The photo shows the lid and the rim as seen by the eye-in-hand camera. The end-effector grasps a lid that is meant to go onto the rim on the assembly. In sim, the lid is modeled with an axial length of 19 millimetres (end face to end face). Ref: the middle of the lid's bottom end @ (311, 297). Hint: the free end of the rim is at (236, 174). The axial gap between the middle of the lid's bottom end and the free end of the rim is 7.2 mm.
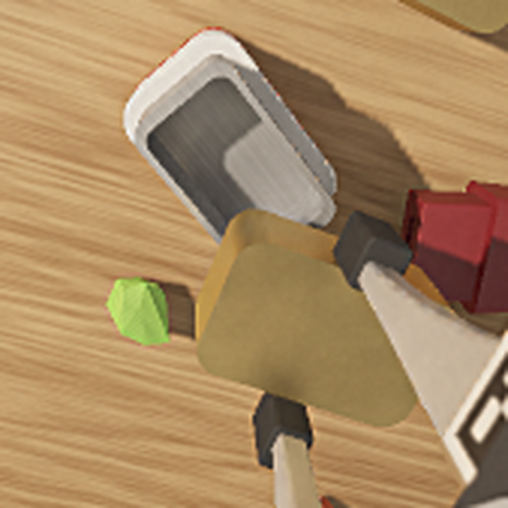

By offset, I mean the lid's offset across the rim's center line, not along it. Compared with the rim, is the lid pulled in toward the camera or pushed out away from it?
Pushed out
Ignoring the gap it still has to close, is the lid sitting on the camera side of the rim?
No
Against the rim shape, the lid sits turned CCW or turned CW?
CCW
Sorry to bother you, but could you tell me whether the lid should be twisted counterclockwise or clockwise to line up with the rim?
Clockwise
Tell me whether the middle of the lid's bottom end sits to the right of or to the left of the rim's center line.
right
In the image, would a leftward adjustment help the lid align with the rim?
Yes
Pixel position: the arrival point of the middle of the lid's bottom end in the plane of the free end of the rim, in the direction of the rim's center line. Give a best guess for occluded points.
(306, 284)
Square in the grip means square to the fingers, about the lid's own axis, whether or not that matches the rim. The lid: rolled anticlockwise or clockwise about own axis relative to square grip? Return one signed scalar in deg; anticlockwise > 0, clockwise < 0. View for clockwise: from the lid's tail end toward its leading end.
0
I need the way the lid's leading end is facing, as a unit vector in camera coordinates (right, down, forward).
[-0.01, -0.44, 0.90]
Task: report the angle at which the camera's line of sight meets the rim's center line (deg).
14
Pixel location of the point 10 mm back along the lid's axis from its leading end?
(318, 318)
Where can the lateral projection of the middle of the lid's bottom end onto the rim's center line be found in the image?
(238, 183)
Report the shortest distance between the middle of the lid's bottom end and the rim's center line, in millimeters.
29.9
